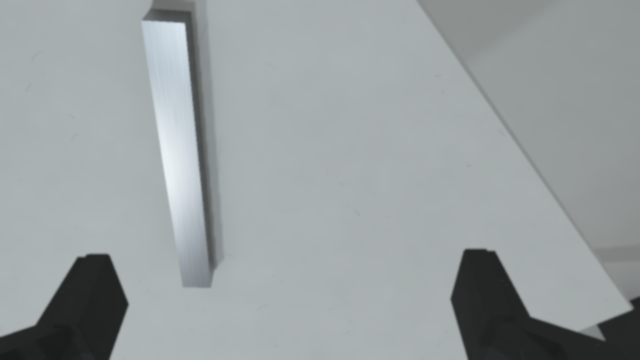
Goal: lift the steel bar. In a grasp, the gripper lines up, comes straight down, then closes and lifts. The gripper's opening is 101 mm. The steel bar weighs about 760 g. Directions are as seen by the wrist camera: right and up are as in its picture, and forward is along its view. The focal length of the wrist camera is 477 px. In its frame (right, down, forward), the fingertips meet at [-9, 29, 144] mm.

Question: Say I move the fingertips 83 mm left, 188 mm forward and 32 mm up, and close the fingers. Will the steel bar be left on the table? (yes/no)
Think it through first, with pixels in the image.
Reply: Open fingertips: [114, 177] and [260, 175]
Their height above the table: 11 mm
Way in: clear.
The fingers overlap it by 8 mm from their tips.
Width at the pads: 23 mm
Once gripped, the pads press on it head-on.
Weight: about 760 g
Center of mass: [186, 174], 1 mm horizontally from the middle of where it's gripped
The pads can hold that.
Answer: no

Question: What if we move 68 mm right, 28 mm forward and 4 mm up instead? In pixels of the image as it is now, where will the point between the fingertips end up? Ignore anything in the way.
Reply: [483, 251]
